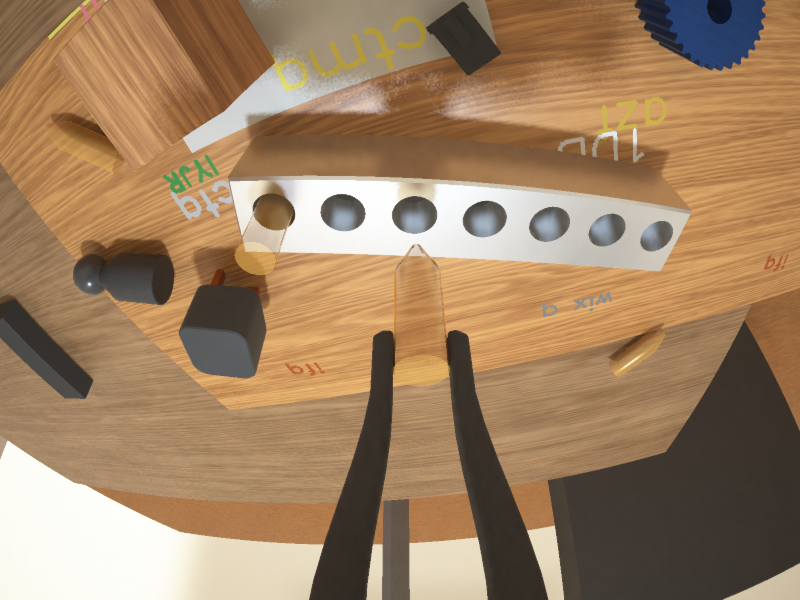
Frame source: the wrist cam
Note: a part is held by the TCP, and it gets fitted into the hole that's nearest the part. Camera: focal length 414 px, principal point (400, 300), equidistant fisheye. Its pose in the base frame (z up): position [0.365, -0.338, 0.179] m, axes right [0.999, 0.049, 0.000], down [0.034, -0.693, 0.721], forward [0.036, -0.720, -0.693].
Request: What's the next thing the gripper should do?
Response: It's lined up and straight, so guide it straight in.
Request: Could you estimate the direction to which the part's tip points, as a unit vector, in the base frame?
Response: [0.00, 0.00, -1.00]
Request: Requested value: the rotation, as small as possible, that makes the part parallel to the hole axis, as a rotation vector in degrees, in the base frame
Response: [0, 0, 0]
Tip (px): (416, 248)
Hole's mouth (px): (414, 215)
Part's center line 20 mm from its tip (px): (418, 291)
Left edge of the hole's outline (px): (391, 216)
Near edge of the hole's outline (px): (413, 196)
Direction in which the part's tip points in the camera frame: [0.00, -0.72, 0.69]
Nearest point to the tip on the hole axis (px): (416, 248)
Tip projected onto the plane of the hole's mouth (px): (414, 215)
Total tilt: 0.0°
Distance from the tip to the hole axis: 0.0 mm
